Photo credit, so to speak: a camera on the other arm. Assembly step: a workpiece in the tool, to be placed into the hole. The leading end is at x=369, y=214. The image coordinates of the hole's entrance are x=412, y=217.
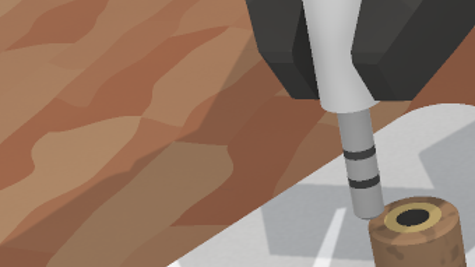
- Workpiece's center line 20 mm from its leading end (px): x=342, y=47
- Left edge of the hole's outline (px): x=396, y=220
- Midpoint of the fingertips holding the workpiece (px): x=334, y=82
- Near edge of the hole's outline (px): x=414, y=226
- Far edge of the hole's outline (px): x=411, y=209
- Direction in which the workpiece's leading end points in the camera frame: [0.11, 0.87, 0.49]
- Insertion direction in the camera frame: [0.13, 0.85, 0.51]
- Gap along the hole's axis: 1.8 mm
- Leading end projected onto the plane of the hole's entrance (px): x=372, y=228
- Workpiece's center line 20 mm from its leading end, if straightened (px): x=338, y=50

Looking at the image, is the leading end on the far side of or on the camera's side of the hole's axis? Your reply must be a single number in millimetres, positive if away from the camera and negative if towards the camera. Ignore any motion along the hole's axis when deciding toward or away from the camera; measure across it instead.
-0.8

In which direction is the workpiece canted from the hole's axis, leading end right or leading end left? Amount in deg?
Left, 1°

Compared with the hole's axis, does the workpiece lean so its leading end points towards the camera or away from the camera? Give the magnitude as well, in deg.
Towards, 1°
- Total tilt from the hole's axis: 2°
